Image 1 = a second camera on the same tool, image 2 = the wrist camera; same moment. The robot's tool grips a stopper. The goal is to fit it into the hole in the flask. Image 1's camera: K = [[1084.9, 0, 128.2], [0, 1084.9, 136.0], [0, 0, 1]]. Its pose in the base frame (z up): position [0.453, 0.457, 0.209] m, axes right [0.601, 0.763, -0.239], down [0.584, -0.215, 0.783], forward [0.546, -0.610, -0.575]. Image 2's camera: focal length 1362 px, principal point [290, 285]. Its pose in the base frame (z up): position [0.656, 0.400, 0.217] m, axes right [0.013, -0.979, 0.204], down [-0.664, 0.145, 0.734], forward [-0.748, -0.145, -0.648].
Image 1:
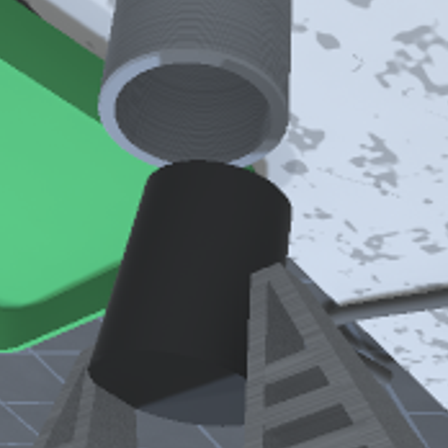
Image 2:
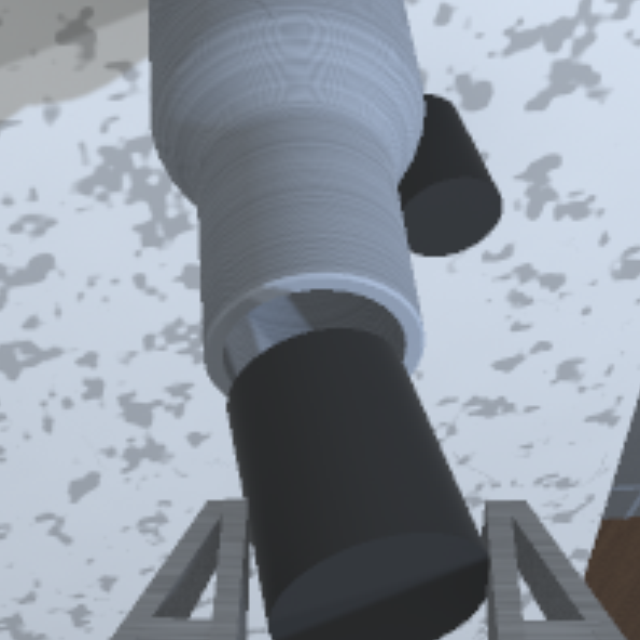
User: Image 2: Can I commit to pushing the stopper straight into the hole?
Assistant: Not yet. Tilt the stopper's back end 9 degrees to the left, pivoting on its leading end. Shift the stopper 6.0 mm away from the viewer. Then guide it straight in.
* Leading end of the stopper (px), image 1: [217, 201]
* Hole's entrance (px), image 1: [192, 117]
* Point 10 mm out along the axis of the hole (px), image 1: [186, 177]
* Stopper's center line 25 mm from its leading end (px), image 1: [179, 382]
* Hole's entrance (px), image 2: [314, 353]
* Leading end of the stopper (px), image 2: [316, 391]
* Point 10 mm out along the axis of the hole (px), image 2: [322, 423]
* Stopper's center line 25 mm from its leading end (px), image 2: [379, 594]
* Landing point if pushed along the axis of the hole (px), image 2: [308, 318]
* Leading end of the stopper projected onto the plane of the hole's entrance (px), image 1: [222, 139]
